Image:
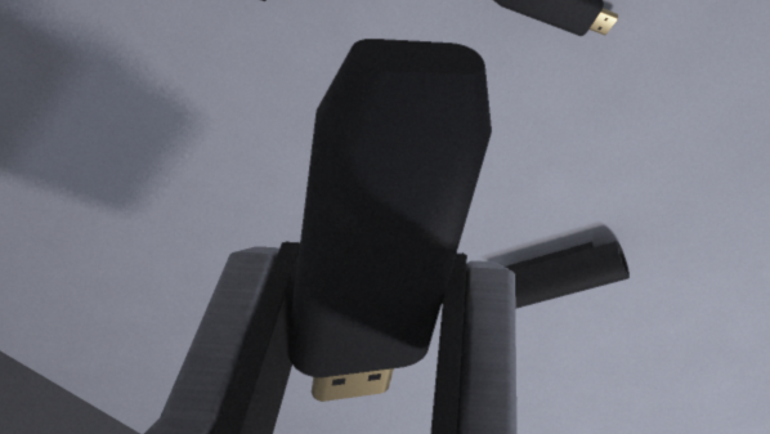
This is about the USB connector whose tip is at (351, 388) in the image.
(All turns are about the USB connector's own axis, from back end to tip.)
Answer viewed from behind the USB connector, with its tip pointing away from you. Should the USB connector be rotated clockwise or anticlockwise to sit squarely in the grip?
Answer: clockwise

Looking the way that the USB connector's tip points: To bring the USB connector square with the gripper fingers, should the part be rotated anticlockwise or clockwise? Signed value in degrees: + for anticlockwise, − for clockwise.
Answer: -19

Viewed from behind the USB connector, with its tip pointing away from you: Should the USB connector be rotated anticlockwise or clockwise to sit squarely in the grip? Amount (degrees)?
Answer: 19° clockwise
